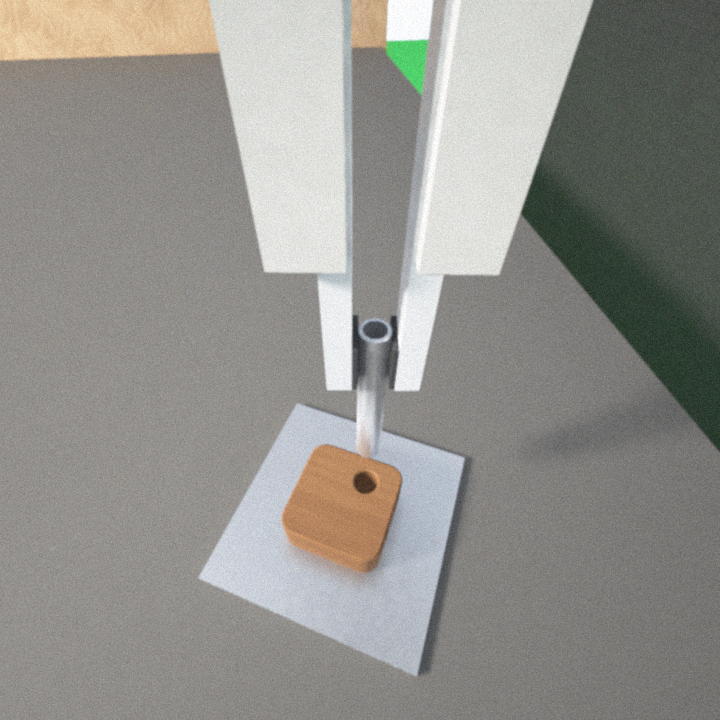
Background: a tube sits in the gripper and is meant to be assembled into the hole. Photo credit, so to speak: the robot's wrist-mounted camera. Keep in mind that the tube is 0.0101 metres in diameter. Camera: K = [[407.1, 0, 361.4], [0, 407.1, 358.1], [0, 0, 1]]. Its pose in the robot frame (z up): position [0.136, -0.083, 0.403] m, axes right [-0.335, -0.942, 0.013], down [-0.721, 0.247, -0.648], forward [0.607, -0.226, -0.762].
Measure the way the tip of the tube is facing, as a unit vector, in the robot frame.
[0.01, 0.00, -1.00]
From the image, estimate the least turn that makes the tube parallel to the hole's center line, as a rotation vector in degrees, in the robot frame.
[0, 0, 0]
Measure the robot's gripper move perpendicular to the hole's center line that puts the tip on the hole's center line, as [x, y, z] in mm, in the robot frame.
[0.1, 0.2, 0.0]
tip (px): [368, 447]
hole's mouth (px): [366, 481]
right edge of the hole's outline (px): [377, 482]
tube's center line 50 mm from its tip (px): [372, 377]
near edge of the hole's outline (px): [365, 492]
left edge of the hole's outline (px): [354, 480]
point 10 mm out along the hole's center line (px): [366, 472]
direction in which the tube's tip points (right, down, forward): [-0.02, 0.64, 0.76]
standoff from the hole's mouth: 35.5 mm
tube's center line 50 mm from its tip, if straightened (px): [371, 376]
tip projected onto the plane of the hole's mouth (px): [366, 481]
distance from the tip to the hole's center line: 0.3 mm
